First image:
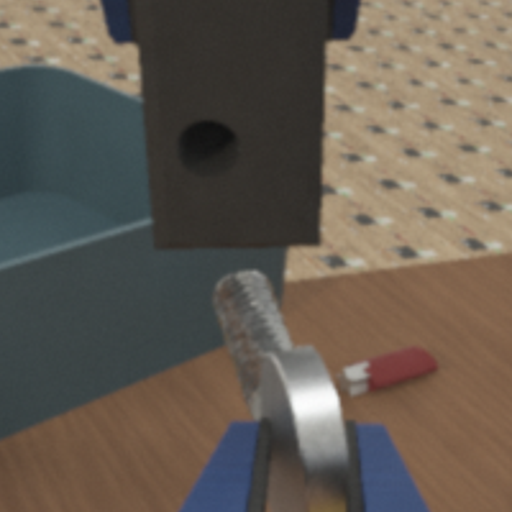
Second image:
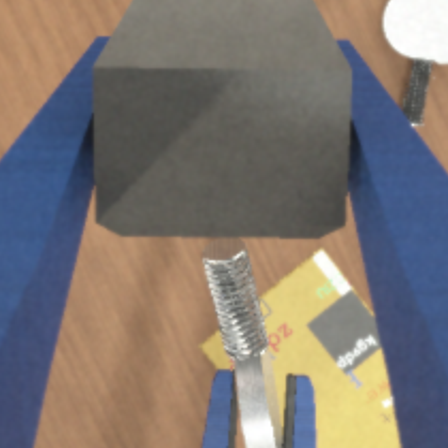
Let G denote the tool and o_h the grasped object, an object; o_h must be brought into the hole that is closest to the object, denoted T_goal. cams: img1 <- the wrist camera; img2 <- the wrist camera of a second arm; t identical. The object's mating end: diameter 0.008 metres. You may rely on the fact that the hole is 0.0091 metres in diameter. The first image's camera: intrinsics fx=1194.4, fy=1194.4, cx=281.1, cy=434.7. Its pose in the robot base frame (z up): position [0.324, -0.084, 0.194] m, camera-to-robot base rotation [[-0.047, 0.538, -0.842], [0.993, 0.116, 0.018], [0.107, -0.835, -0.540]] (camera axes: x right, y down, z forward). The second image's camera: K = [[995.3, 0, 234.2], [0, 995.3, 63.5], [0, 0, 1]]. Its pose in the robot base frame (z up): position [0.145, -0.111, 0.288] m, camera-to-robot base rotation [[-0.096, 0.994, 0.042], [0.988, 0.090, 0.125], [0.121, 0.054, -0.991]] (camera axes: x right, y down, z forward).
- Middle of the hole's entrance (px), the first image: (208, 149)
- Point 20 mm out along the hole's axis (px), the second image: (196, 232)
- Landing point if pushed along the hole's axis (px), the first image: (239, 189)
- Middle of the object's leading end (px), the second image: (223, 248)
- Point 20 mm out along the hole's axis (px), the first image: (206, 226)
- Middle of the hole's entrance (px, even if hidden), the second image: (197, 111)
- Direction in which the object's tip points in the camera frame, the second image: [-0.20, -0.92, -0.34]
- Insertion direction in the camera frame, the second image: [0.02, -0.98, -0.22]
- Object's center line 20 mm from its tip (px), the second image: (247, 347)
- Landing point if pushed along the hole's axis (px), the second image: (225, 100)
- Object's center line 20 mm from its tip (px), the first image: (279, 403)
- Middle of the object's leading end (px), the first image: (241, 292)
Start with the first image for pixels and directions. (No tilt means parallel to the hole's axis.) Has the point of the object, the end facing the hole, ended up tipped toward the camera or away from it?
Toward the camera
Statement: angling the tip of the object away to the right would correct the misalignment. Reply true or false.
true
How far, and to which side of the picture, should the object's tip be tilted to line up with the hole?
13° to the right
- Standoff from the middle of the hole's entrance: 25 mm
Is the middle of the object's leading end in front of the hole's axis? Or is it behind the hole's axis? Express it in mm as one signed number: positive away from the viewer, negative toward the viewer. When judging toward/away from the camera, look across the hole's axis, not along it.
+6
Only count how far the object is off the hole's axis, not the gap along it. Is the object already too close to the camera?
No
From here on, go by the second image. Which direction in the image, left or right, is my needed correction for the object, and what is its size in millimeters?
Left, 4 mm
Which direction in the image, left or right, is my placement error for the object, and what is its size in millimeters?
Right, 4 mm
